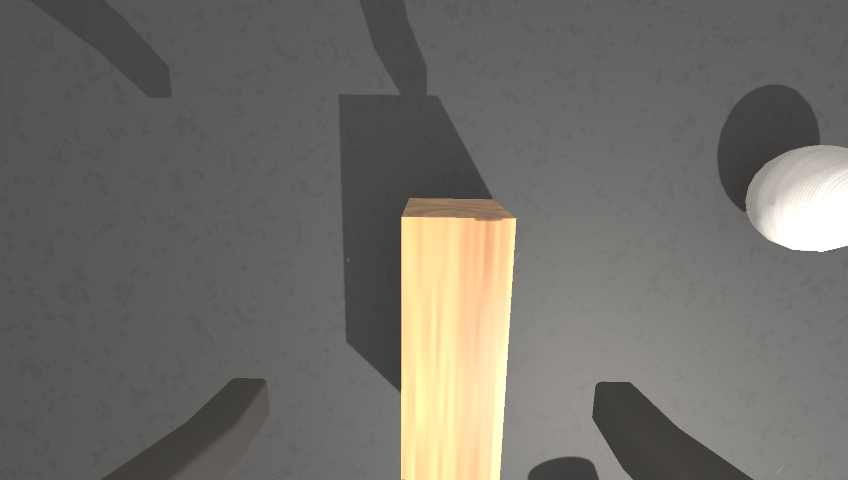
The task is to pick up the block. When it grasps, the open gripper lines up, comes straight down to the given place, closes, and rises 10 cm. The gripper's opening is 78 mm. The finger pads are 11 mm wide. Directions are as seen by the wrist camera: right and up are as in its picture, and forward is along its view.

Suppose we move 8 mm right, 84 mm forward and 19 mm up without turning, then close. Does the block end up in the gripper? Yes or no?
Yes

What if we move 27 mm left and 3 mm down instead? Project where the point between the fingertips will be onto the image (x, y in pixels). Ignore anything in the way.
(316, 413)

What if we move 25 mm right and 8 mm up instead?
(533, 366)

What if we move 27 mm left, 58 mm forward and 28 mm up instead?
(357, 266)
